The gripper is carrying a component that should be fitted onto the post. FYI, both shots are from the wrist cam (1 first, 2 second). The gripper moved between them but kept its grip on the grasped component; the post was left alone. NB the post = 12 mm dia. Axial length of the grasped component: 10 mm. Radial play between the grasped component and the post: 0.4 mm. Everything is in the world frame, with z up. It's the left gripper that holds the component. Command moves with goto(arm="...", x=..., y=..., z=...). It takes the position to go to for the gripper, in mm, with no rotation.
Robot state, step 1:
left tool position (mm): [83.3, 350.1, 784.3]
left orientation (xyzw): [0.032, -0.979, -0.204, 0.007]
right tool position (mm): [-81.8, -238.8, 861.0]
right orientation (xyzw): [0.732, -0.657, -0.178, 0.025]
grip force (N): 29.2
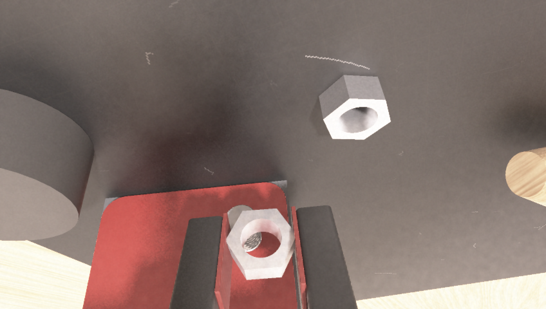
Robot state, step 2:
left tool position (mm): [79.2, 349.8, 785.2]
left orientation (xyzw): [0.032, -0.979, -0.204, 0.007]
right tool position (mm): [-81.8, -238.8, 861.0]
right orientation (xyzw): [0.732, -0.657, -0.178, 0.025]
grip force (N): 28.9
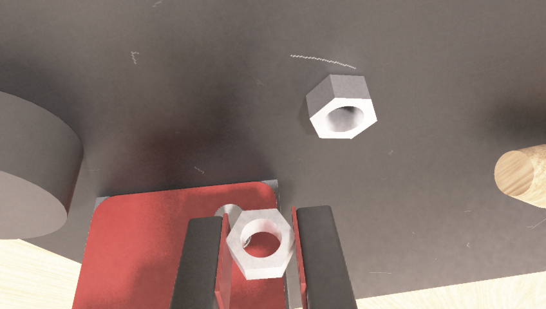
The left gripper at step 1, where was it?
[83.3, 350.1, 784.3]

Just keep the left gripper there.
goto(arm="left", x=79.2, y=349.8, z=785.2)
